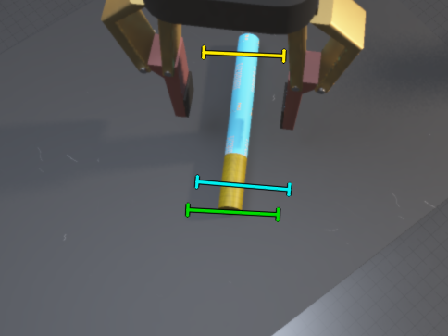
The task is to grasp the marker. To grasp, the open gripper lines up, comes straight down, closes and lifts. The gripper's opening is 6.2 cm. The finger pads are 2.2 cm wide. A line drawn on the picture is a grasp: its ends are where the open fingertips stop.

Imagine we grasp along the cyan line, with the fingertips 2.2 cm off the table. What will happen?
The fingers miss it, and close on air.
